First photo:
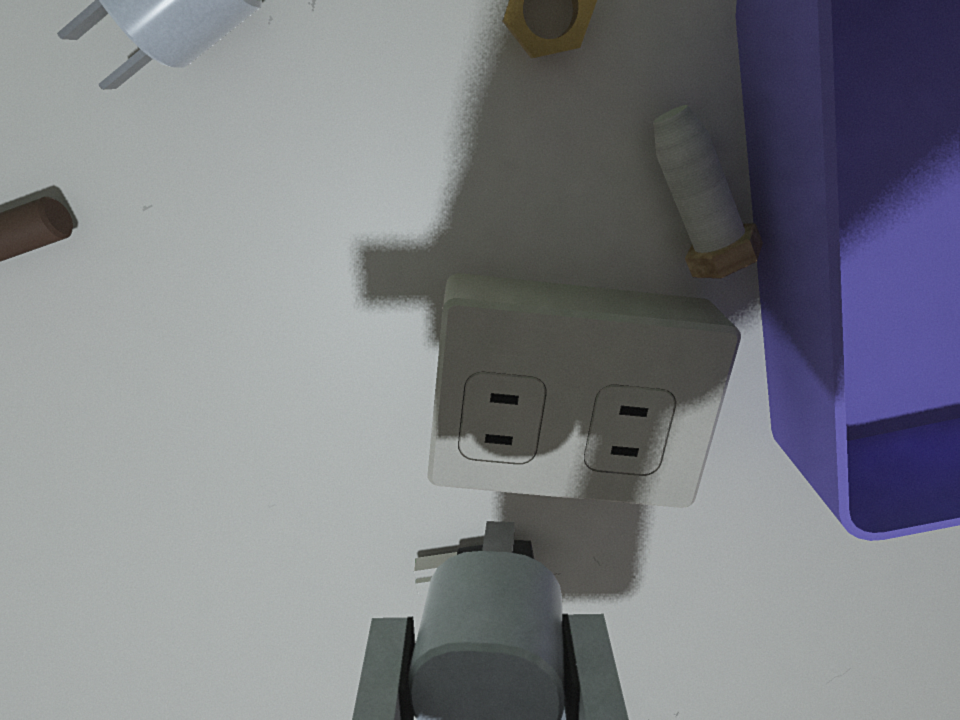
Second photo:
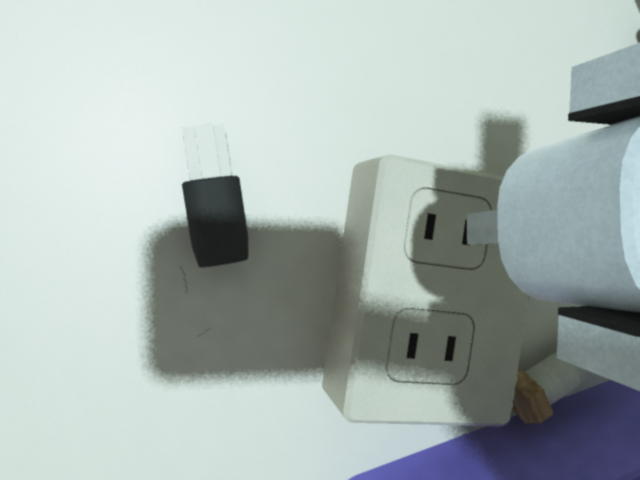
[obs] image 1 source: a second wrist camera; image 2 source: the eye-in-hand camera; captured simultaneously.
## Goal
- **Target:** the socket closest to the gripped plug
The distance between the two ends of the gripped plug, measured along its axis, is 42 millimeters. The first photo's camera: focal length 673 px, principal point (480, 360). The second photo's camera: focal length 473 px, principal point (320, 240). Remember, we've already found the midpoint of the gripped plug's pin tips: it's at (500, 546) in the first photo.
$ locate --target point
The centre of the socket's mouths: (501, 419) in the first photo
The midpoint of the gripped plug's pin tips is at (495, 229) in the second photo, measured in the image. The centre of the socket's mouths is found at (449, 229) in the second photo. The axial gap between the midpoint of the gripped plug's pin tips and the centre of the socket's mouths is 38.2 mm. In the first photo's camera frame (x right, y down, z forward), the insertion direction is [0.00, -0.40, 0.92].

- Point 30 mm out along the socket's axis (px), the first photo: (505, 481)
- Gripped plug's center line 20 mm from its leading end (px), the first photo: (494, 610)
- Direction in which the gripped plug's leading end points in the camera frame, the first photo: [0.10, -0.39, 0.92]
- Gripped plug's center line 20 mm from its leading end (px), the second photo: (569, 223)
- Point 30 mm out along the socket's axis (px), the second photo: (517, 234)
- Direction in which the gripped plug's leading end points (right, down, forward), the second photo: [-0.28, 0.03, 0.96]
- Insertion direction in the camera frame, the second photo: [-0.27, -0.06, 0.96]
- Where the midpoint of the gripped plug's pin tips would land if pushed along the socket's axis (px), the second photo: (412, 224)
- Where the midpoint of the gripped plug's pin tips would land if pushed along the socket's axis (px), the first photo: (496, 457)
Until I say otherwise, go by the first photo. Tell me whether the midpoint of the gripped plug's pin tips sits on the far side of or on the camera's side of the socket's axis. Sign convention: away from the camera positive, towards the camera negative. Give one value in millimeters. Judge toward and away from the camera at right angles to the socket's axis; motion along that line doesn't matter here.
11.9
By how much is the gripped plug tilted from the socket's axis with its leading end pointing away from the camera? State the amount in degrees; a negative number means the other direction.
0.8
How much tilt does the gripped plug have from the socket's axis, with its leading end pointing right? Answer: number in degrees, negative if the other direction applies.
5.6
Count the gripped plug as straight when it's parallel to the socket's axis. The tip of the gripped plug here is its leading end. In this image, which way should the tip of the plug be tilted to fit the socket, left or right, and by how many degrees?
Left, 5.6 degrees
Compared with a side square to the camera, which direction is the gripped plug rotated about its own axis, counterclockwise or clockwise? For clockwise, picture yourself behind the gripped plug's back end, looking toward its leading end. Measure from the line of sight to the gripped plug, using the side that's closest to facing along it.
Counterclockwise
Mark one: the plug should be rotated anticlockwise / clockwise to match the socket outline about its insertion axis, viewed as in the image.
clockwise
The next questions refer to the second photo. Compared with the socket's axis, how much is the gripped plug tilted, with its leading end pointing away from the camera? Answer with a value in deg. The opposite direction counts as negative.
-0.3
